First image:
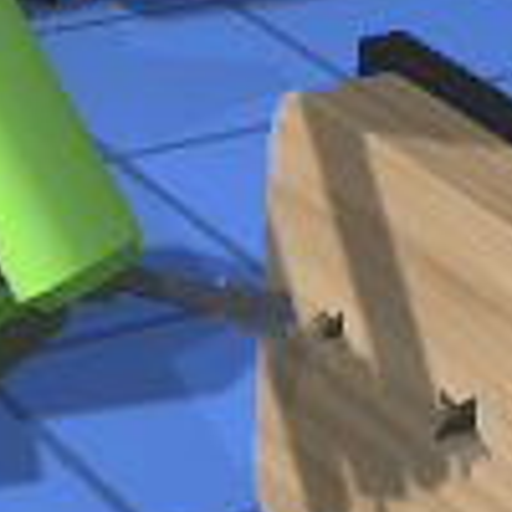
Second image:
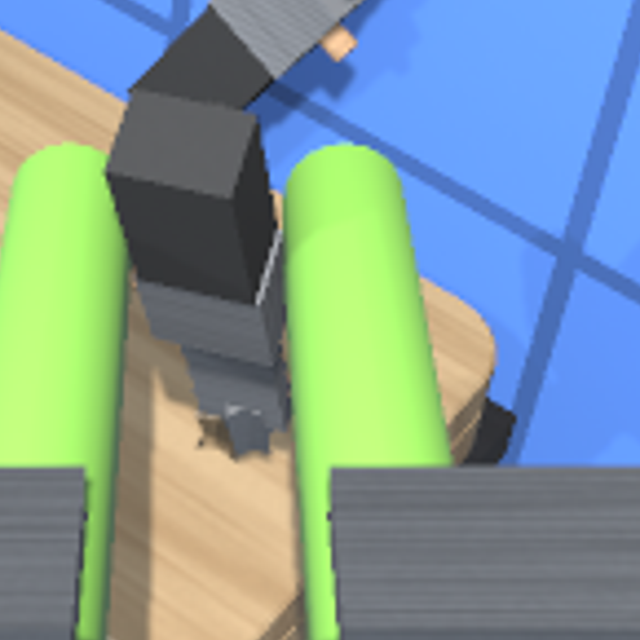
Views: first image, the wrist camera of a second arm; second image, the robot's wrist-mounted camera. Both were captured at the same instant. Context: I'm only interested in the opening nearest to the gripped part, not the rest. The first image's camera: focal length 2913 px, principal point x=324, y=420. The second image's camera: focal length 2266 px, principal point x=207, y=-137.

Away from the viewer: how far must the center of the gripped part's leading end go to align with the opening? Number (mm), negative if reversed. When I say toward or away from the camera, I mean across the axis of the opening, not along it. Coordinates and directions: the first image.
-2
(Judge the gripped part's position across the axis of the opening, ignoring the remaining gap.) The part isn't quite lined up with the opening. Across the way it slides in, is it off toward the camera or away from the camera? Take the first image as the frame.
away
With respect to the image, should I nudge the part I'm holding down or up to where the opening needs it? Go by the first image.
down
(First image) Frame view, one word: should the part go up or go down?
down
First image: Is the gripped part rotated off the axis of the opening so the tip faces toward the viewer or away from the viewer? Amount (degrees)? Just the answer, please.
away, 13°
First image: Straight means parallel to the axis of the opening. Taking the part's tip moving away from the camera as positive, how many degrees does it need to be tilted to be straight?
-13°
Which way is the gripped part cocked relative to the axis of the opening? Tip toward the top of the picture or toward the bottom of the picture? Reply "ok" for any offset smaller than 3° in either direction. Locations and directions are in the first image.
down
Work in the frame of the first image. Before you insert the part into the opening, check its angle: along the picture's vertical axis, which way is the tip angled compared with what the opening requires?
Down
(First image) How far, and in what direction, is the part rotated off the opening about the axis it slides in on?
20 degrees counterclockwise
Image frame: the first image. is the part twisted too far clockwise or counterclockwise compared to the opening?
counterclockwise
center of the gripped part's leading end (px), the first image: x=284, y=316
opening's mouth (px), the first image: x=334, y=336
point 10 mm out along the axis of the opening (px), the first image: x=247, y=357
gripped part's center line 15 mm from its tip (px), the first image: x=165, y=287
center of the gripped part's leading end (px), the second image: x=253, y=434
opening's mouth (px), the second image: x=224, y=433
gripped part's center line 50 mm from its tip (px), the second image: x=182, y=148
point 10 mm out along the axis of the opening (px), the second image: x=240, y=351
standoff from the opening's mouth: 4 mm
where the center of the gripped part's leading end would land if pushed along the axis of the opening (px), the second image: x=247, y=464
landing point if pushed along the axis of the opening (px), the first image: x=316, y=308
